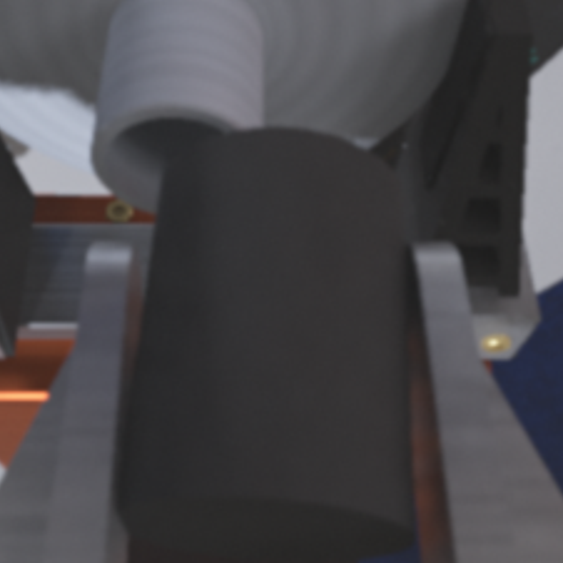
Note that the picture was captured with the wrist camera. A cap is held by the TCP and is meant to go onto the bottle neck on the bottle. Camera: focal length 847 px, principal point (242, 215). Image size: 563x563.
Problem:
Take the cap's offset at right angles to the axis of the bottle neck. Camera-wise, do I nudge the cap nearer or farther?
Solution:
farther
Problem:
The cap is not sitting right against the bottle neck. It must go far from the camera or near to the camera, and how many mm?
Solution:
Far from the camera, by 3.5 mm.
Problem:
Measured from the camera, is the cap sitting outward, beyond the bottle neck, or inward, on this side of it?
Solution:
Inward
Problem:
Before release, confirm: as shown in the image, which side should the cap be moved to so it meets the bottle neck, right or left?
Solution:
Left
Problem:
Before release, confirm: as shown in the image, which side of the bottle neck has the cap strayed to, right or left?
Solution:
Right
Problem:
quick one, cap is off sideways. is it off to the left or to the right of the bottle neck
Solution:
to the right
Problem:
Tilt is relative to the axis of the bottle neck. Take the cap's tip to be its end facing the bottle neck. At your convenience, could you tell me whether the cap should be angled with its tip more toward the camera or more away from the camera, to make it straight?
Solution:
Away
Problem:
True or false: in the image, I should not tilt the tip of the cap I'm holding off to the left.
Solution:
False
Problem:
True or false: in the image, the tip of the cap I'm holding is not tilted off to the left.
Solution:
True
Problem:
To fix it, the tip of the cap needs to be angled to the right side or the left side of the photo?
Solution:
It needs to be angled to the left side.
